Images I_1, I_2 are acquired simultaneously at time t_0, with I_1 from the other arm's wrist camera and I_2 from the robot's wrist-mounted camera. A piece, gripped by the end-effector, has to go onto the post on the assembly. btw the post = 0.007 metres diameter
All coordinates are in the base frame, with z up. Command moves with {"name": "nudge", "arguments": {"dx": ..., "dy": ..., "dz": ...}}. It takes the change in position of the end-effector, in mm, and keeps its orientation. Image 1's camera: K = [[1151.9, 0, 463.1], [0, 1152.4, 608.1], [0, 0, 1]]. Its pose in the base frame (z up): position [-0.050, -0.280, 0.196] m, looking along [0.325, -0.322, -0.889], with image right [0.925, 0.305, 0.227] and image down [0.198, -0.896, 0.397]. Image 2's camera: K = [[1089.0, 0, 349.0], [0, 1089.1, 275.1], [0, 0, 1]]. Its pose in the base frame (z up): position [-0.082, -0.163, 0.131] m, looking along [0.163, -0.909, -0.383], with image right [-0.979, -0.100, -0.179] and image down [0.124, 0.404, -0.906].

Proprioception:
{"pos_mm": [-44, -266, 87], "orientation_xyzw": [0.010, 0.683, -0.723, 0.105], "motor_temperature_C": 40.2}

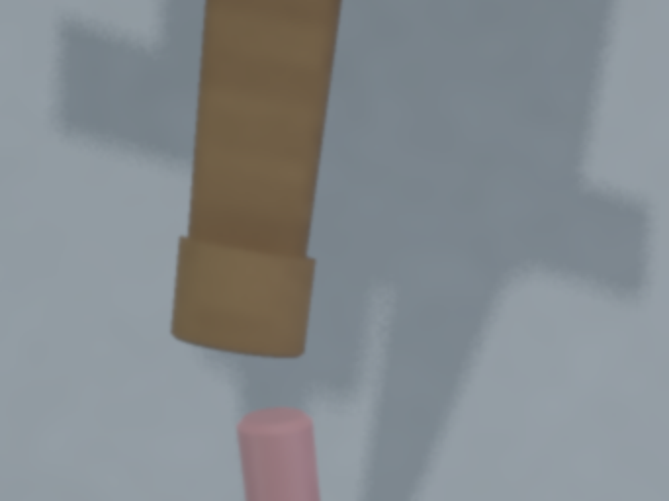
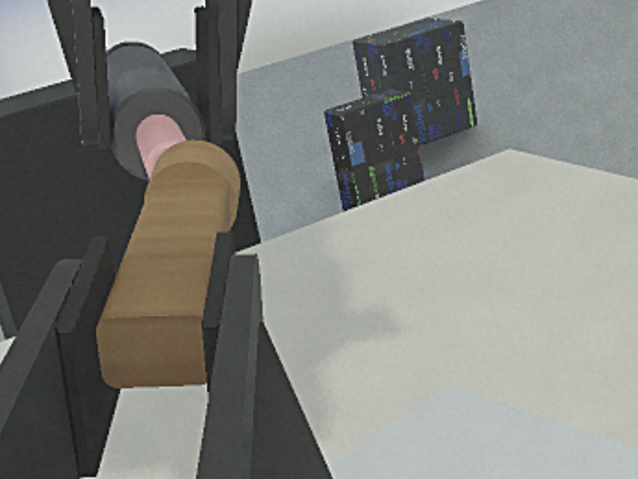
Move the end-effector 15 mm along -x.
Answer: {"name": "nudge", "arguments": {"dx": -15, "dy": 0, "dz": 0}}
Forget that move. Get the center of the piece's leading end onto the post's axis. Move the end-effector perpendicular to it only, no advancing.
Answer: {"name": "nudge", "arguments": {"dx": 2, "dy": 1, "dz": 1}}
